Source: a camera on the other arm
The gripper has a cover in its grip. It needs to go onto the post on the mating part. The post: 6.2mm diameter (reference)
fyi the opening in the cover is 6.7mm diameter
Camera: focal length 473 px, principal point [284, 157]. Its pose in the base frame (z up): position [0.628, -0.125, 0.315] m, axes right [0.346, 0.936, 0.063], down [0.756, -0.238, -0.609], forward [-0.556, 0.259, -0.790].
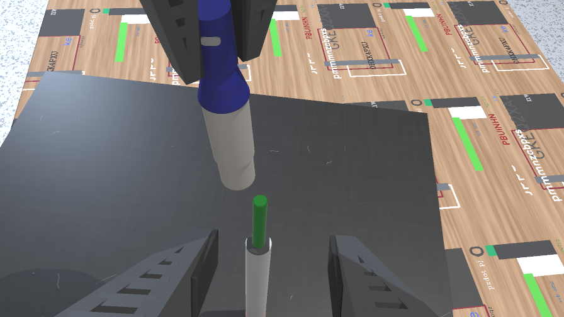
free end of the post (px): [260, 200]
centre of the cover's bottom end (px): [238, 175]
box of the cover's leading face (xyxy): [220, 161, 255, 190]
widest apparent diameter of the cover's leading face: 34 px
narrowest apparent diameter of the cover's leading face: 29 px
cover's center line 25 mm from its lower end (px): [231, 138]
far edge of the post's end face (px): [260, 194]
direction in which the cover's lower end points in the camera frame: [0.01, 0.56, 0.83]
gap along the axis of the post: 15 mm
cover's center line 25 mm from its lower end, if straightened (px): [236, 135]
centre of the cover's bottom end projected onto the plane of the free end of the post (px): [238, 197]

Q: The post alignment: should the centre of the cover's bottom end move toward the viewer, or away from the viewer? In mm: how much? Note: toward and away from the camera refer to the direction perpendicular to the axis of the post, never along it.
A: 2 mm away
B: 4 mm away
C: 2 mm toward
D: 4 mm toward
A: C

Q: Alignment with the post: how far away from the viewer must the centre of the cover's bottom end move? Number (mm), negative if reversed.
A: -2

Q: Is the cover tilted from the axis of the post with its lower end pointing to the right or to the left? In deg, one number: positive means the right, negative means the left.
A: 4

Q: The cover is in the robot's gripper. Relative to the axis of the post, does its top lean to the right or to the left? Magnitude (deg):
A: 4° left

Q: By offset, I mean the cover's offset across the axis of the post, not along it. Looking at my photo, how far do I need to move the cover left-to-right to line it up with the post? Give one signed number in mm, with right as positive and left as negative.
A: +9 mm

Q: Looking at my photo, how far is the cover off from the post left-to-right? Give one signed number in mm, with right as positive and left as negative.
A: -9 mm

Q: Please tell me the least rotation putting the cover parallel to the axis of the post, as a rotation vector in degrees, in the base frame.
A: [-5, -2, 0]

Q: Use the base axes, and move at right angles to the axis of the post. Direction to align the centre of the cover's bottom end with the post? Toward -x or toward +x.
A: +x

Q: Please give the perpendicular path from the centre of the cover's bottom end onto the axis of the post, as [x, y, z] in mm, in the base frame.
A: [4.5, 8.1, 0.0]

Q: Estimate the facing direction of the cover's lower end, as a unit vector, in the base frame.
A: [-0.03, 0.09, -1.00]

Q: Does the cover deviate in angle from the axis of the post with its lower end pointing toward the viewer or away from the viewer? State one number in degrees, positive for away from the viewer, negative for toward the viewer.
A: 3
